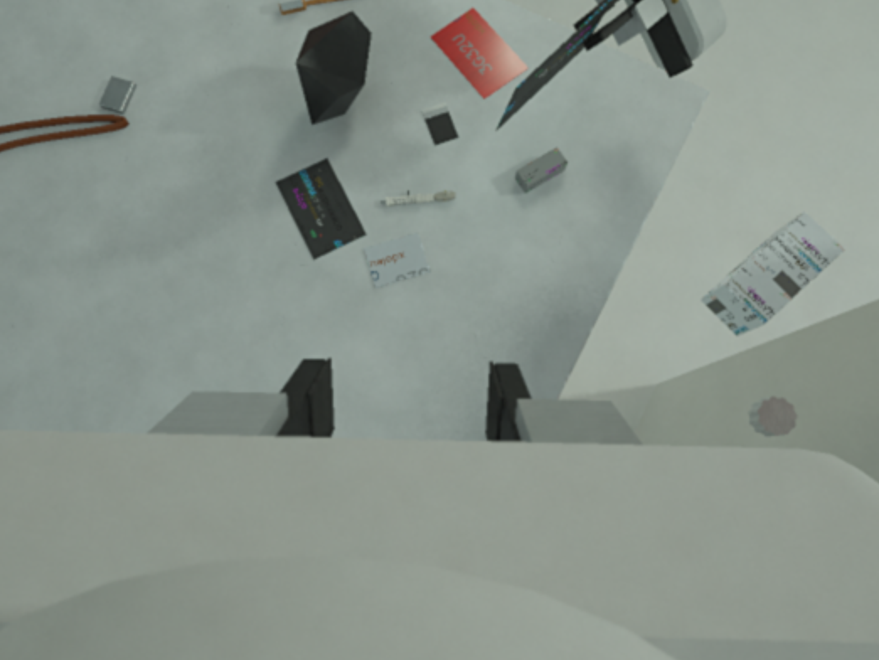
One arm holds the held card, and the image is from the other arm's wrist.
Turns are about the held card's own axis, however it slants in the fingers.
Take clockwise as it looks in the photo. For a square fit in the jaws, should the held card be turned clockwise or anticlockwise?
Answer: Clockwise

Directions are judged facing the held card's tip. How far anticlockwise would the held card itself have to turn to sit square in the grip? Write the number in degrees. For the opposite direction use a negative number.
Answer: -18

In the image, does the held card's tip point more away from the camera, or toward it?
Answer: Toward

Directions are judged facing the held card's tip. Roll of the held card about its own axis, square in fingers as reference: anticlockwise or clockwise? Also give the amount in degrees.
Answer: Anticlockwise, 18 degrees
